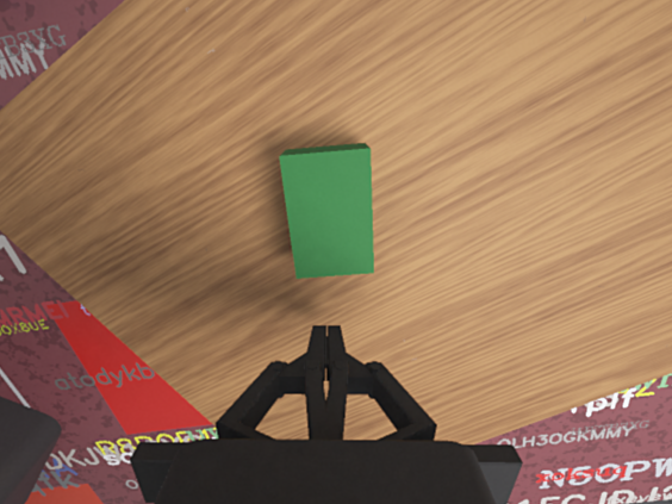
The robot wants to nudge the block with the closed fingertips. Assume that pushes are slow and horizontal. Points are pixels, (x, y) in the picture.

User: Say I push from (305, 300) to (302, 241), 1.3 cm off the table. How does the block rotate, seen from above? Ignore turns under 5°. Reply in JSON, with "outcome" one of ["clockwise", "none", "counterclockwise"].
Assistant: {"outcome": "clockwise"}
